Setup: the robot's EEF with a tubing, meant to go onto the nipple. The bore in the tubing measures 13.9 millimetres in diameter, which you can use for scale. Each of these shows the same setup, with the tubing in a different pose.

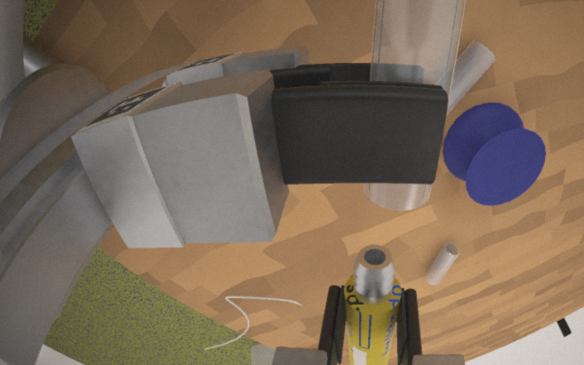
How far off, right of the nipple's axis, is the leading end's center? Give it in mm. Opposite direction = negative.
+4.3
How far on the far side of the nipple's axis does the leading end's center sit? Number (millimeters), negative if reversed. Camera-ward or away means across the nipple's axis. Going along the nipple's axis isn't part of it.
+0.6
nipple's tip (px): (374, 256)
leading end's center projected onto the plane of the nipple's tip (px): (389, 256)

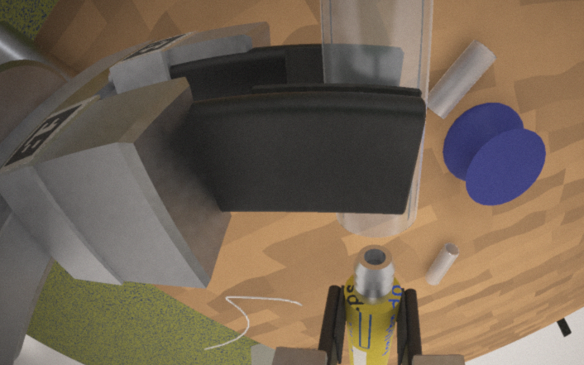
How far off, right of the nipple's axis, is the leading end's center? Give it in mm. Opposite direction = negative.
-0.3
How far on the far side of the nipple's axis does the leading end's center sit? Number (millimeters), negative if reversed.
-12.9
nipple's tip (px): (374, 256)
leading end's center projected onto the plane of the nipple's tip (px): (371, 291)

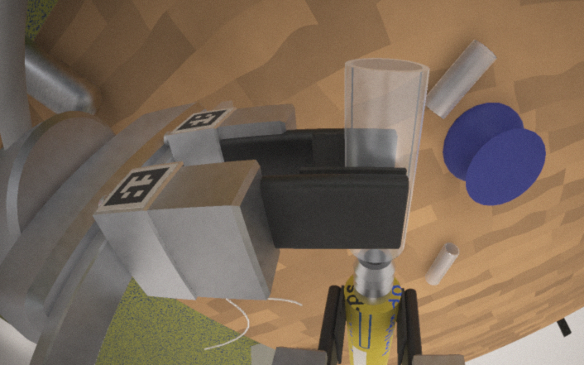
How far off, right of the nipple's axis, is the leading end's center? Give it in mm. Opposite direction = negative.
0.0
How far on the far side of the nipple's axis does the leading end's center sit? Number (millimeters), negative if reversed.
0.0
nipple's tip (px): (374, 256)
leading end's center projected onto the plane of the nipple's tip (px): (374, 256)

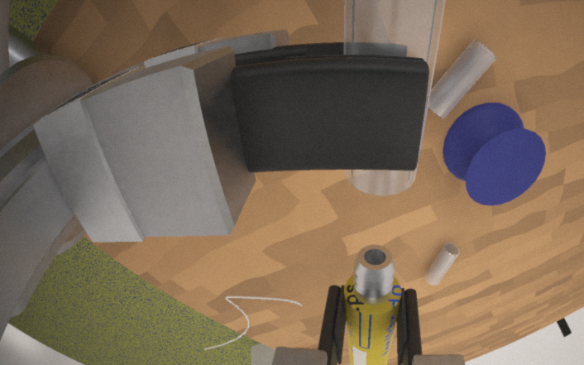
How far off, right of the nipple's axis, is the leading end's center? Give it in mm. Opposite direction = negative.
+0.1
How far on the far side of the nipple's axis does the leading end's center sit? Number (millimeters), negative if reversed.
0.0
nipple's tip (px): (374, 256)
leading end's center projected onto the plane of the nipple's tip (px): (375, 256)

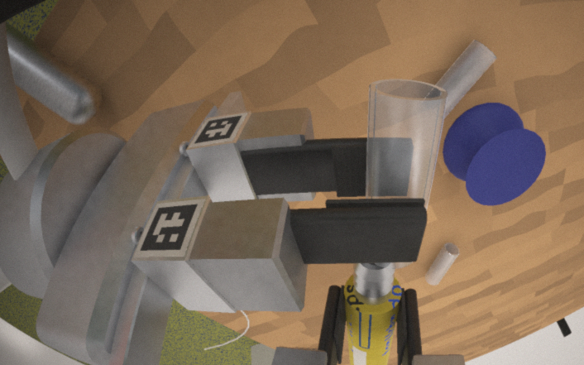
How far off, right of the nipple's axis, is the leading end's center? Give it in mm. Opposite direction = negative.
+4.8
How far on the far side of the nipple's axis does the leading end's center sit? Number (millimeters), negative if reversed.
+3.1
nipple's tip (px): (374, 256)
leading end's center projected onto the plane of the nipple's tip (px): (391, 250)

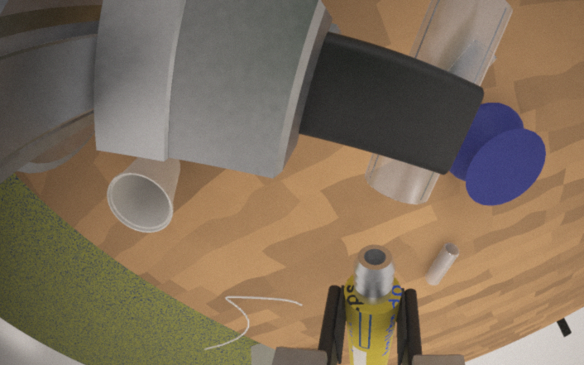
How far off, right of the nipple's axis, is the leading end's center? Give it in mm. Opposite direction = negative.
+4.2
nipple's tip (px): (374, 256)
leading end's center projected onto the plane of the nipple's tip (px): (388, 257)

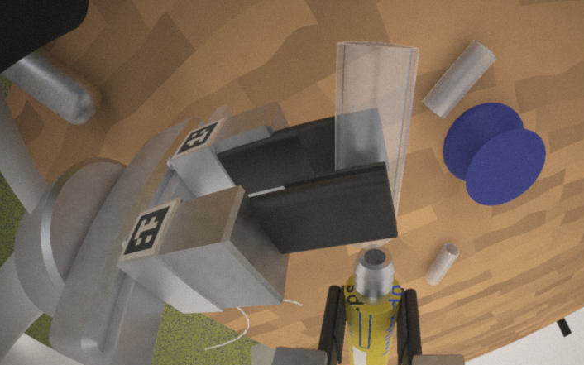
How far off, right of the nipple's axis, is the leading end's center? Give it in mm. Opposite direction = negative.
-3.2
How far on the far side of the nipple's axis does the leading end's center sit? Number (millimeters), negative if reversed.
+1.1
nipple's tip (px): (374, 256)
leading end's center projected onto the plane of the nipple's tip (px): (364, 253)

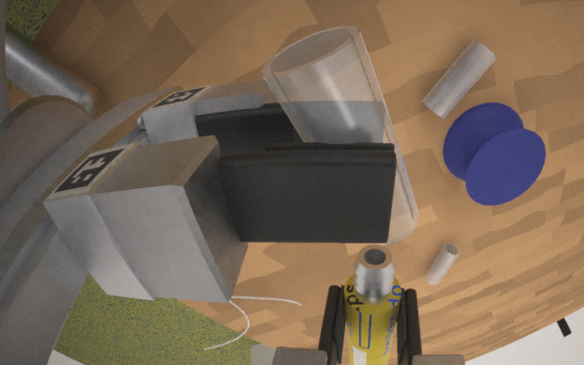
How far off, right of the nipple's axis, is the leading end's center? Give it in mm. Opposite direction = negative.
+2.9
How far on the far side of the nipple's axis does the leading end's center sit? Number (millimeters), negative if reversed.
+0.4
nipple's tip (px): (374, 256)
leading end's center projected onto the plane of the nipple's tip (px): (384, 256)
